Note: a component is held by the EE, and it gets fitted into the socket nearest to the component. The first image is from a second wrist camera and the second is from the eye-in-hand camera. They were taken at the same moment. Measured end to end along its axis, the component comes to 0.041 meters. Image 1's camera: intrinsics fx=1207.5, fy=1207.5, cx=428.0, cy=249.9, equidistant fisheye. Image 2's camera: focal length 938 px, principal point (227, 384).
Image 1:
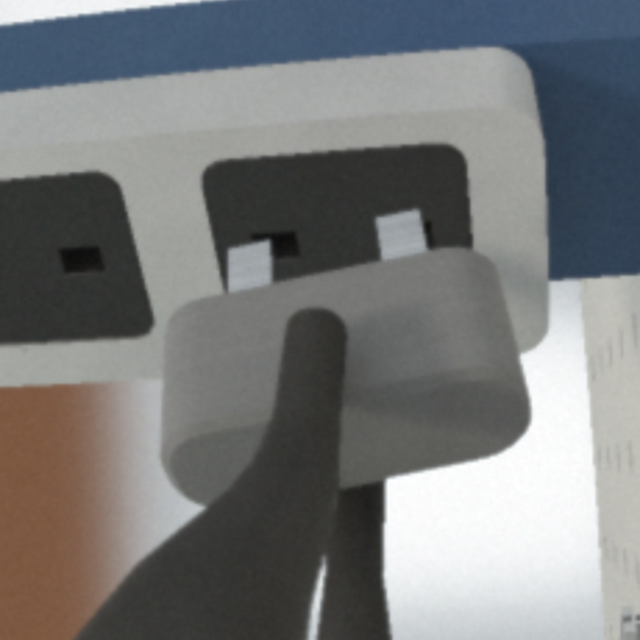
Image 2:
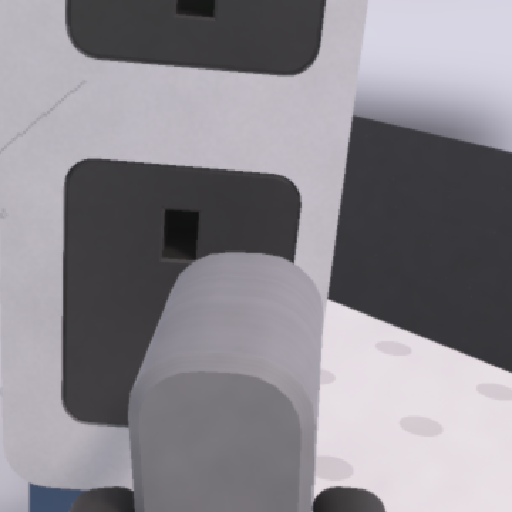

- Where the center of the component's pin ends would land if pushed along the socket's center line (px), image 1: (332, 178)
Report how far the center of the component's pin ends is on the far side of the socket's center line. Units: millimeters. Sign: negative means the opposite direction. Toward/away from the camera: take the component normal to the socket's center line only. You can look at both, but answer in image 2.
0.6
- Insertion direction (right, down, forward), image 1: [-0.01, -0.55, 0.83]
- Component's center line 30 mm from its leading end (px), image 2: (233, 495)
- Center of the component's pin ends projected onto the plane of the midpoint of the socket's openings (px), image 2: (255, 313)
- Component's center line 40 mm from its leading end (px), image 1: (346, 443)
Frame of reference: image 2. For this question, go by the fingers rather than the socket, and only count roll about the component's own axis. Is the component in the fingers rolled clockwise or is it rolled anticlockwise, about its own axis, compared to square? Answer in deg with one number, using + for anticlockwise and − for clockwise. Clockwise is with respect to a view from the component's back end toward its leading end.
0
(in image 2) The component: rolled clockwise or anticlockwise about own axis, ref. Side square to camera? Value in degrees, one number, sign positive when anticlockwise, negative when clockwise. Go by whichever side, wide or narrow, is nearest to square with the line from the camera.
8
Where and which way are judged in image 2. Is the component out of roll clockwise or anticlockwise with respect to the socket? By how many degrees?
Anticlockwise, 5°
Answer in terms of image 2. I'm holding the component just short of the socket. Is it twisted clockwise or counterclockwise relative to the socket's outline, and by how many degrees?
Counterclockwise, 5 degrees.
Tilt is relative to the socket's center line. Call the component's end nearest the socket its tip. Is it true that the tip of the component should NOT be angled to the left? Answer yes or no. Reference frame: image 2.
no
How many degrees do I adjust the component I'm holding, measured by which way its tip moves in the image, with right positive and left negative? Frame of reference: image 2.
-7°
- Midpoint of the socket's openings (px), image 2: (175, 306)
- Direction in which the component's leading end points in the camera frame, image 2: [0.12, -0.51, 0.85]
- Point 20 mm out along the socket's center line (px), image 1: (334, 315)
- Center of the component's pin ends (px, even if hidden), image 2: (258, 358)
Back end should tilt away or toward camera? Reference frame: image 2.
toward
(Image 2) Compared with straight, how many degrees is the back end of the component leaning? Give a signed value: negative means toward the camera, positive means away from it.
+6°
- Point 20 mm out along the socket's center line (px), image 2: (168, 360)
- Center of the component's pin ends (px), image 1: (325, 237)
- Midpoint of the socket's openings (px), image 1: (342, 242)
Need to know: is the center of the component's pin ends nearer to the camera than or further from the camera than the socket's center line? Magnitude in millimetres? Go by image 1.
Nearer, 11.8 mm
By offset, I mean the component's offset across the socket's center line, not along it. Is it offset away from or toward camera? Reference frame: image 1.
Toward
